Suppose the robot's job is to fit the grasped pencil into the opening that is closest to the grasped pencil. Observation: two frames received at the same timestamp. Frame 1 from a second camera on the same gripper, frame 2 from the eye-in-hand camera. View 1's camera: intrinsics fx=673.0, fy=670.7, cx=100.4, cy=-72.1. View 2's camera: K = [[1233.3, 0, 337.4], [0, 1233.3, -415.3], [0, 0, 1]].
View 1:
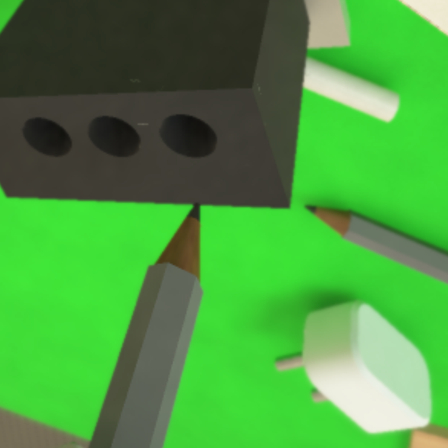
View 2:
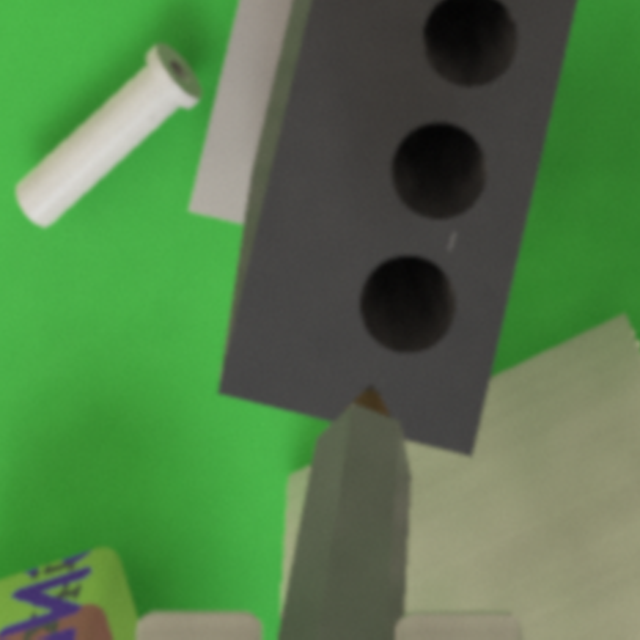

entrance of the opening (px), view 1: (187, 136)
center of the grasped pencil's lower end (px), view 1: (197, 204)
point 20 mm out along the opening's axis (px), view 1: (161, 230)
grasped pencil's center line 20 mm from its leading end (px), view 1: (161, 326)
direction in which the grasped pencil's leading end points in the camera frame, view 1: [0.37, -0.60, 0.71]
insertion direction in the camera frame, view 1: [0.32, -0.49, 0.81]
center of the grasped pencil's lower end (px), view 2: (371, 390)
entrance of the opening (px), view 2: (407, 304)
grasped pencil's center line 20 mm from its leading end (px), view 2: (358, 501)
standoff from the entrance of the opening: 11.7 mm
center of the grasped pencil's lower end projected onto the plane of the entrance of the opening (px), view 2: (368, 325)
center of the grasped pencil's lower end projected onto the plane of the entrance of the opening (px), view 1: (210, 151)
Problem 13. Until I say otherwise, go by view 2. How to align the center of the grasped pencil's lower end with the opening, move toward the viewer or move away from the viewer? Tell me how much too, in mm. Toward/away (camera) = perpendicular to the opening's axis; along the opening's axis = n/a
1.9 mm toward
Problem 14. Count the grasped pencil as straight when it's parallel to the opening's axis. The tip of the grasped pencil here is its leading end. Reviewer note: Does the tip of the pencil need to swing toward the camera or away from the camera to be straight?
The tip needs to swing 7.6° toward the camera.
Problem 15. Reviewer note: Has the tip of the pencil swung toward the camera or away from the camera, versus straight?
The tip has swung 7.6° away from the camera.
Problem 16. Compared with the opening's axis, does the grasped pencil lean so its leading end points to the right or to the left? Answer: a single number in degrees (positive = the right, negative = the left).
4.4
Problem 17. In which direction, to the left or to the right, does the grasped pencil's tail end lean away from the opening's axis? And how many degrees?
4.4° left
